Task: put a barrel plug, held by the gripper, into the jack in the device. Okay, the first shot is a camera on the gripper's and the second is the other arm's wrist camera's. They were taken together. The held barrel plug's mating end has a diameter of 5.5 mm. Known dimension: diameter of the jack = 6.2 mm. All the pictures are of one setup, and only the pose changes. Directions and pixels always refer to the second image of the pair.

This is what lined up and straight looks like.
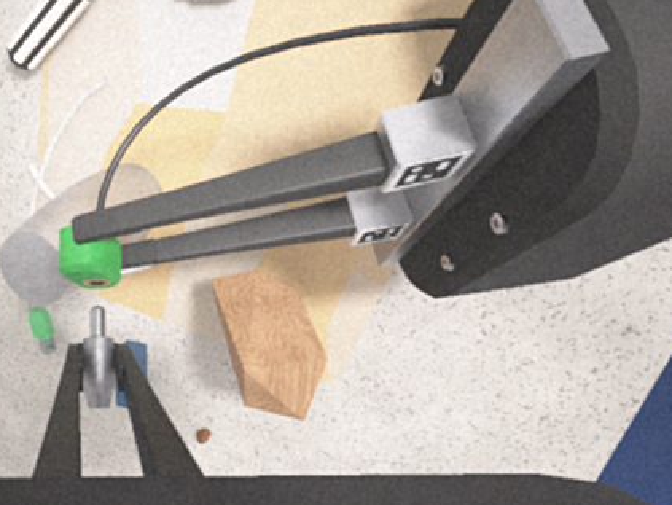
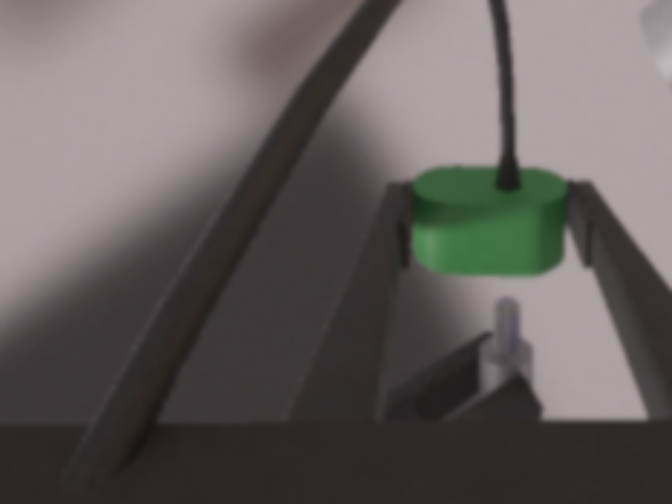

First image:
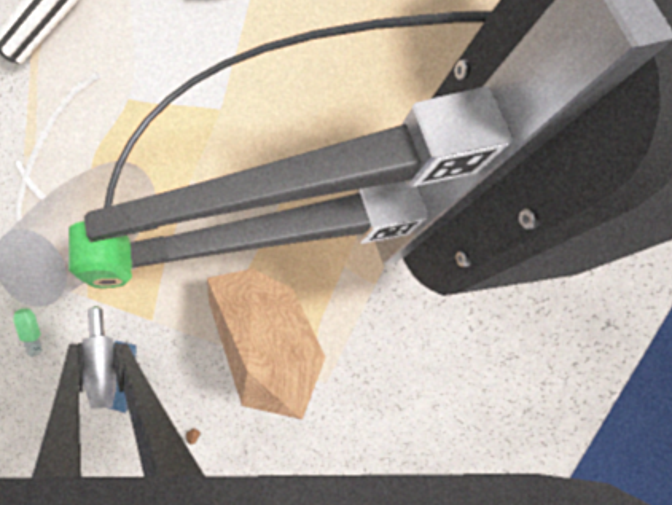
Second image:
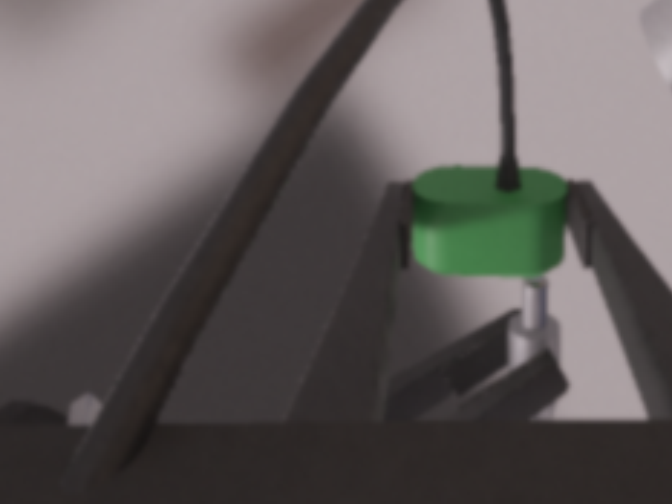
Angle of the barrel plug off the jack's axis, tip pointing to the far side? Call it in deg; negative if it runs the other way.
+2
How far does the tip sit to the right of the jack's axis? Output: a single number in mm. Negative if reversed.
+5
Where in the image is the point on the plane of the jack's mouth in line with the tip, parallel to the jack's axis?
x=535, y=246

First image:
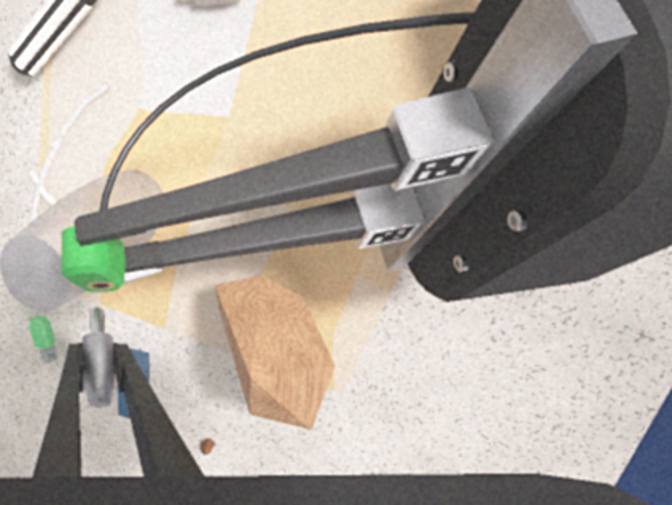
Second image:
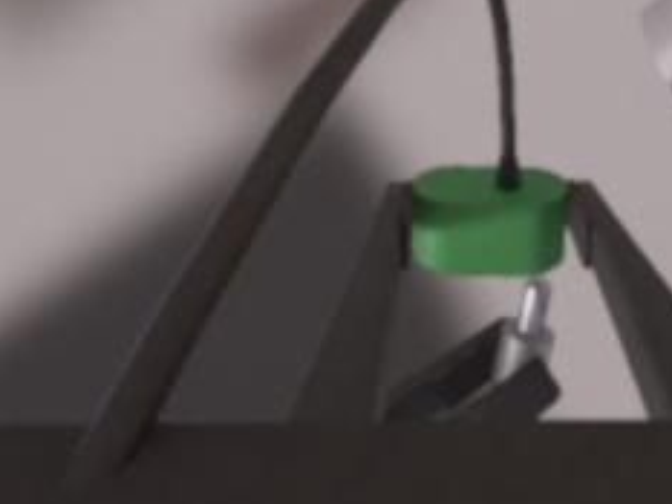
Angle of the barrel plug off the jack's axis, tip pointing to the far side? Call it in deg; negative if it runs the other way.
+5
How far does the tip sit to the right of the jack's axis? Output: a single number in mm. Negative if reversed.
+6
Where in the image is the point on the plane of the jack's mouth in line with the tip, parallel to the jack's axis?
x=540, y=252
